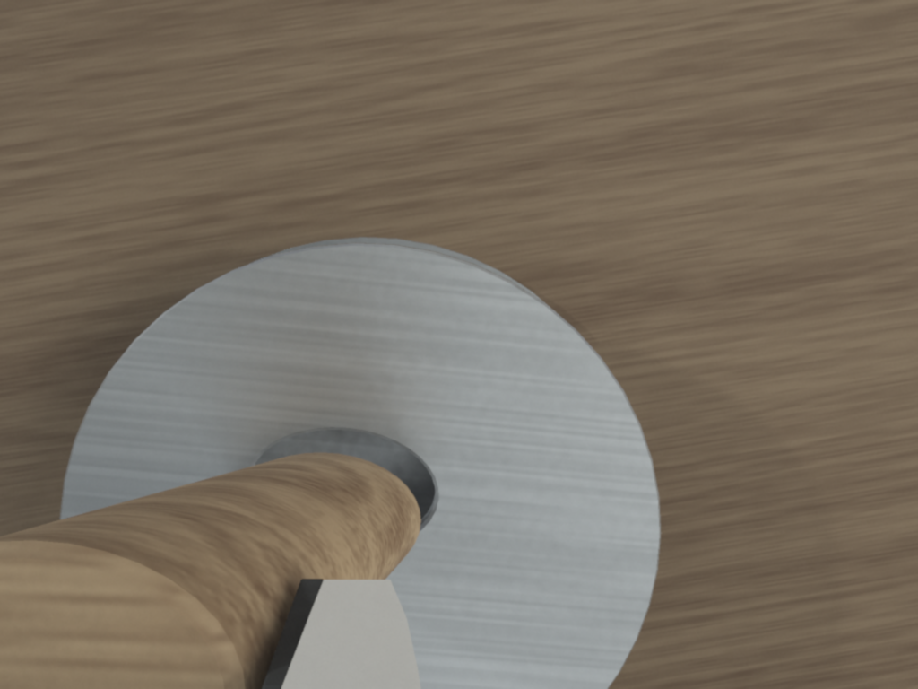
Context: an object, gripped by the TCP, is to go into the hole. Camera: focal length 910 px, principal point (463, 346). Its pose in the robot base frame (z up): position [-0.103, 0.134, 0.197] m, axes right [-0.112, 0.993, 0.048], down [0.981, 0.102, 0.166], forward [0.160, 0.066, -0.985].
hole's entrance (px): (342, 490)
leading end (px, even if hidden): (322, 518)
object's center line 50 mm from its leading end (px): (219, 578)
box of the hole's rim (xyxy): [248, 430, 435, 549]
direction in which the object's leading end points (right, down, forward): [0.11, 0.04, 0.99]
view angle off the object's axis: 17.1°
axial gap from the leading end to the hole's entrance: 14 mm
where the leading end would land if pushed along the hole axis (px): (330, 493)

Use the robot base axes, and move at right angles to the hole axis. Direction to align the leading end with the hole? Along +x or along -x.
-x

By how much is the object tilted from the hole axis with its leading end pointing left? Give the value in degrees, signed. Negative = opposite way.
-11.7

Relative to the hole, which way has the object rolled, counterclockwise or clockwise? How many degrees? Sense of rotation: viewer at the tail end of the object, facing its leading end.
counterclockwise, 6.5°

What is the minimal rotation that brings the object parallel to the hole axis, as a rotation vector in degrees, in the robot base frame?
[-10, 11, 0]

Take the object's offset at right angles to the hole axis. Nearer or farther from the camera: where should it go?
nearer

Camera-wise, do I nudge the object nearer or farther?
nearer

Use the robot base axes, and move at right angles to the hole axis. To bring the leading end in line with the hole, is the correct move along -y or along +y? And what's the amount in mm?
+y, 2 mm

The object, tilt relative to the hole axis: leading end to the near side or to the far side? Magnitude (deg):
far side, 8.8°

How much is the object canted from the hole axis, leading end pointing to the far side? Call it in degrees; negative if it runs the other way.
8.8

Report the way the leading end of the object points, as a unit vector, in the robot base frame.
[0.18, 0.18, -0.97]

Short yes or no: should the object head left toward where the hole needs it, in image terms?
No

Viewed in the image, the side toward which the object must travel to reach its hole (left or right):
Right

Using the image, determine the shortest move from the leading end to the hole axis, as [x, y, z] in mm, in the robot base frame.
[-0.7, 2.3, 0.0]
